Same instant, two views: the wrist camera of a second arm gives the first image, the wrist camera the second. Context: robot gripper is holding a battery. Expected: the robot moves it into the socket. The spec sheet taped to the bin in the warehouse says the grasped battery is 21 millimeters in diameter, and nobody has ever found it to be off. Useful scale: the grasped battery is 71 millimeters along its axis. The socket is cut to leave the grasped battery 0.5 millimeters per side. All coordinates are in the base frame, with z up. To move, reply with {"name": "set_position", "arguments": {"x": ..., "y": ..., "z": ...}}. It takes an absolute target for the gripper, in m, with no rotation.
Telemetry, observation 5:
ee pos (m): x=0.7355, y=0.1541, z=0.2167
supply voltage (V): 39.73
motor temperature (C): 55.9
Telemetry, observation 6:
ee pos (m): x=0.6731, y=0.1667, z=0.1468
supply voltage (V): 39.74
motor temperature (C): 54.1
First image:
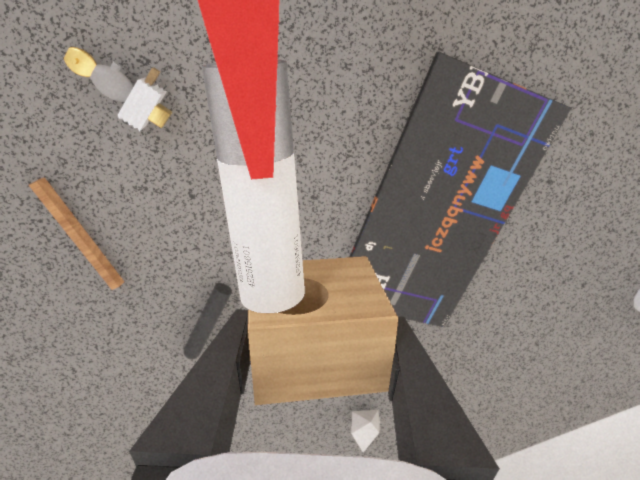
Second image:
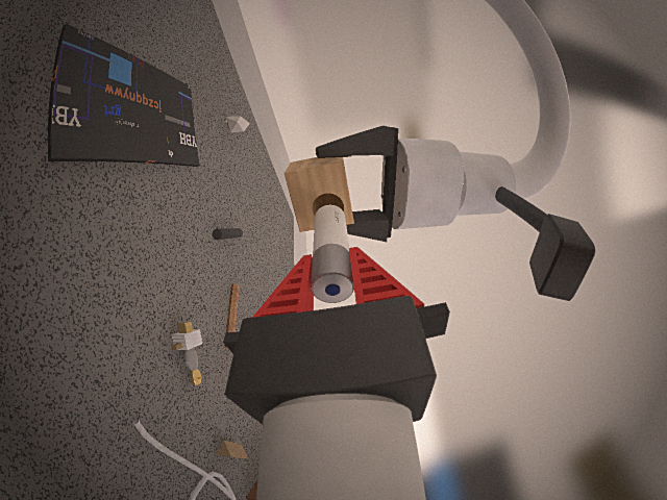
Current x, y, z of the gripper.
x=0.6731, y=0.1667, z=0.1468
